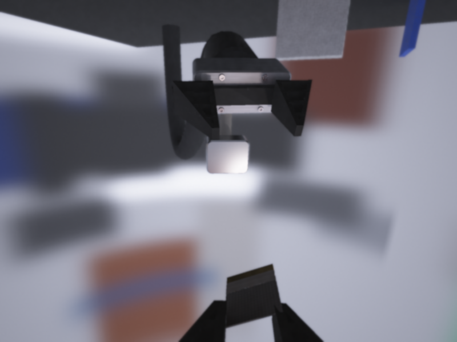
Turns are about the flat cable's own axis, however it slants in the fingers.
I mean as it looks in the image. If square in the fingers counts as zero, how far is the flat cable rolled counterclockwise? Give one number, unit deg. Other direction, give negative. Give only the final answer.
+23
